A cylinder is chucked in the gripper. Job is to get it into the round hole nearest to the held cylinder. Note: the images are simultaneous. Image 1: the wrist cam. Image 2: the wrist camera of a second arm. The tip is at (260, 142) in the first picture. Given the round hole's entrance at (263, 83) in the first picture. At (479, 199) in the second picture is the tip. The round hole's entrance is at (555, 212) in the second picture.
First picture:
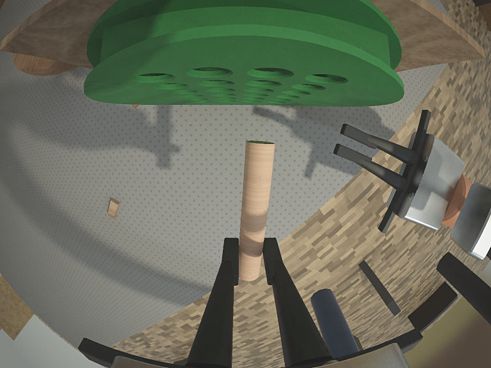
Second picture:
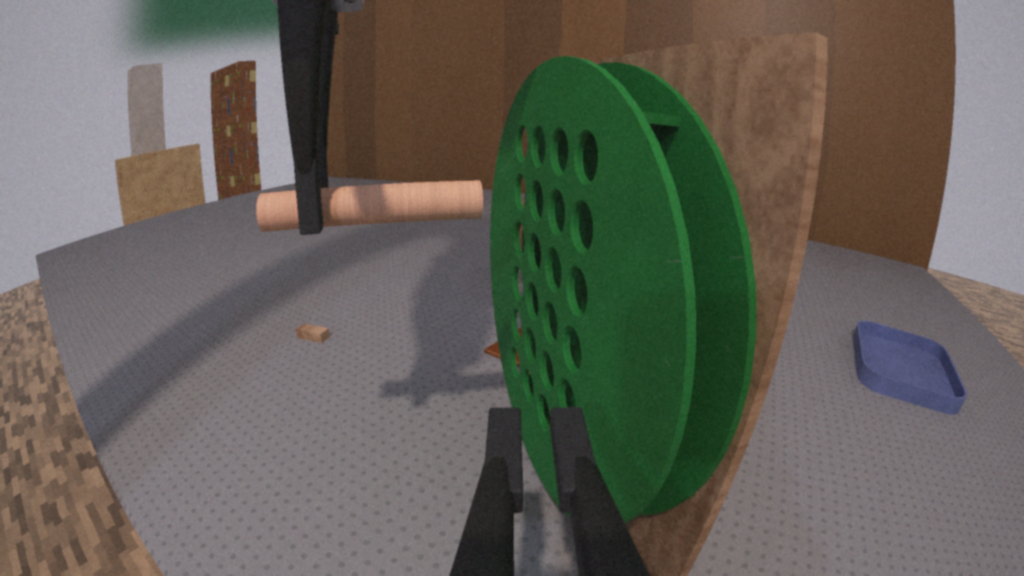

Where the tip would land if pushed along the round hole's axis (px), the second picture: (554, 197)
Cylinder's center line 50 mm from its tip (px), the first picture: (251, 236)
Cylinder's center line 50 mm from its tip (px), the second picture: (336, 206)
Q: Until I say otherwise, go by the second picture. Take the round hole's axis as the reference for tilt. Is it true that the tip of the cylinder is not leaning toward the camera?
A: No
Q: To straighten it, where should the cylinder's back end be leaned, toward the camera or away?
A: It should be leaned toward the camera.
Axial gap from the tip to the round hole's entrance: 28 mm
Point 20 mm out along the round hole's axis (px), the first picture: (263, 124)
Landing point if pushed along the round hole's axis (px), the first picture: (261, 81)
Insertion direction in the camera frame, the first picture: [0.01, -0.95, -0.30]
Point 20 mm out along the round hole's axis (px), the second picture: (503, 213)
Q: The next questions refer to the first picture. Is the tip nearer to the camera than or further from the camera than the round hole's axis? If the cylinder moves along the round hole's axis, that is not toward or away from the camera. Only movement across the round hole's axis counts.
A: Nearer
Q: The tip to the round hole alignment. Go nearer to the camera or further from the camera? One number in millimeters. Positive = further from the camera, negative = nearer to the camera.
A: 5
